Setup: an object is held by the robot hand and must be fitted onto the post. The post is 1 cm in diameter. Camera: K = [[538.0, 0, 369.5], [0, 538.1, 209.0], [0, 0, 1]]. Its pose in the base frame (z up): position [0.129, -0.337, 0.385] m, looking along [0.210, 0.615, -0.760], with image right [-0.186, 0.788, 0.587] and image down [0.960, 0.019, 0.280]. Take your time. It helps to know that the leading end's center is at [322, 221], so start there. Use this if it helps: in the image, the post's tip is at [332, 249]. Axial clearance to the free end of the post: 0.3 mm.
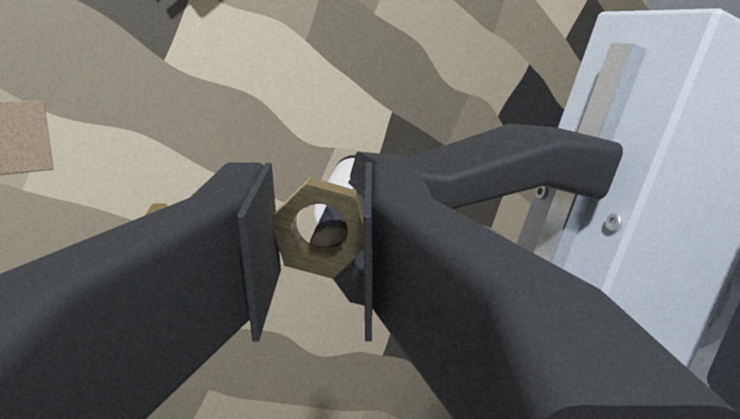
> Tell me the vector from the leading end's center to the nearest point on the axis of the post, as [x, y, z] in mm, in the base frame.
[5.5, 2.3, 1.7]

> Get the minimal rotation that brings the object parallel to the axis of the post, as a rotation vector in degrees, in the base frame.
[1, 0, 0]

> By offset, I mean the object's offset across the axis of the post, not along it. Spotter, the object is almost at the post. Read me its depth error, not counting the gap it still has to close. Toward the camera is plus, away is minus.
+5.0 mm

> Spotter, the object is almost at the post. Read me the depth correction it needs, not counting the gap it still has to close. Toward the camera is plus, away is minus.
-5.0 mm

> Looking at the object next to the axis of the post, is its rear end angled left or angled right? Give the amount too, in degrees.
1.2° right

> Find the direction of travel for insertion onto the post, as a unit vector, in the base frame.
[0.00, 0.61, -0.79]

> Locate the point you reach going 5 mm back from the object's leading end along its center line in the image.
[320, 227]

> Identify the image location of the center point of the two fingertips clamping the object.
[321, 218]

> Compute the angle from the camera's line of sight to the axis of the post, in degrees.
17.1

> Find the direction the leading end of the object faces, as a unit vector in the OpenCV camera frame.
[-0.01, -0.21, 0.98]

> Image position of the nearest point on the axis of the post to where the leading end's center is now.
[332, 250]

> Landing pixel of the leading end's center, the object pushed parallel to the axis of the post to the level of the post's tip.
[323, 220]

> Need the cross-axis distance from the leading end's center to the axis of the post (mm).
6.2
